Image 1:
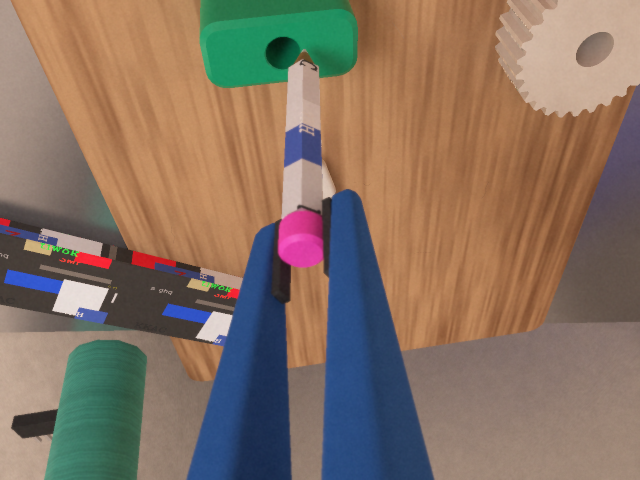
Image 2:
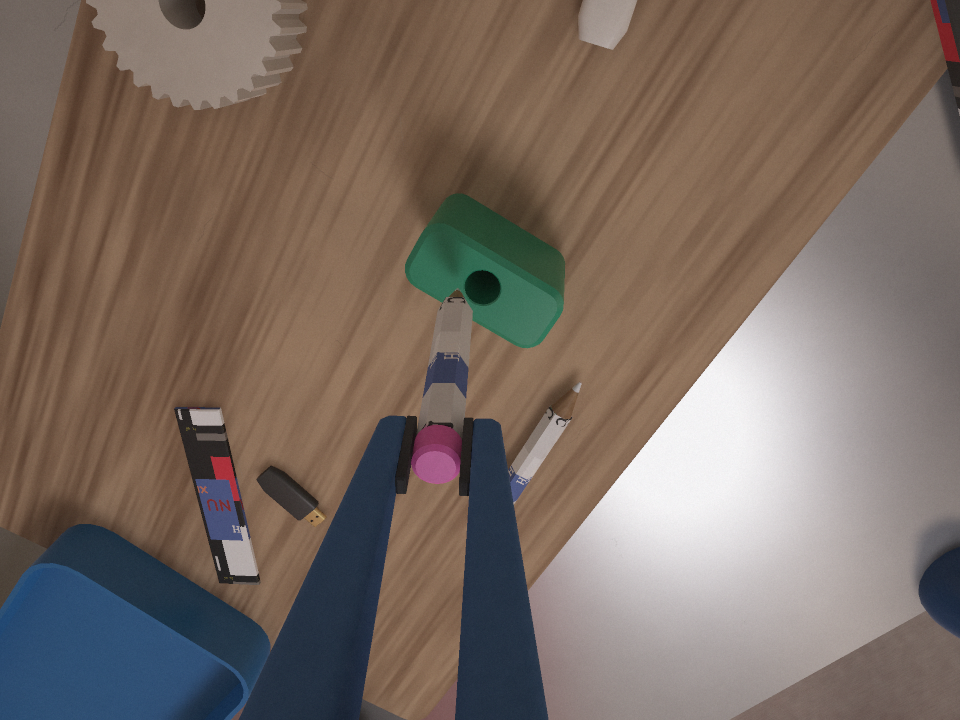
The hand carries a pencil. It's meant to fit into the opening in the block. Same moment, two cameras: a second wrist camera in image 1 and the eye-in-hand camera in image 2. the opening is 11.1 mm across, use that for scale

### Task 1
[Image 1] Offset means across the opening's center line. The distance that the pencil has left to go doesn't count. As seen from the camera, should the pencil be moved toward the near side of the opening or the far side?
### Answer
far

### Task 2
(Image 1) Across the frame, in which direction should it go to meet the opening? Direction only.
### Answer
left

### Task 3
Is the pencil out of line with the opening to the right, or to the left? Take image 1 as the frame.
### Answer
right

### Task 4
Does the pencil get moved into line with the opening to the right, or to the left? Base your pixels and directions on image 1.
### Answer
left

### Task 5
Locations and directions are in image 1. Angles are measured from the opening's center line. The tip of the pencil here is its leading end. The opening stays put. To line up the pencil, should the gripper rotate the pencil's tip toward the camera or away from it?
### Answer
Rotate the tip 2° toward the camera.

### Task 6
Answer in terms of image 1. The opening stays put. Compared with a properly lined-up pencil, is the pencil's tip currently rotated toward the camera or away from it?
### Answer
The tip is rotated 2° away from the camera.

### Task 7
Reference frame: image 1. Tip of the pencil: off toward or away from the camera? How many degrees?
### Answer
Away, 2°

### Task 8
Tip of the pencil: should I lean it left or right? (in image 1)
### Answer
Left.
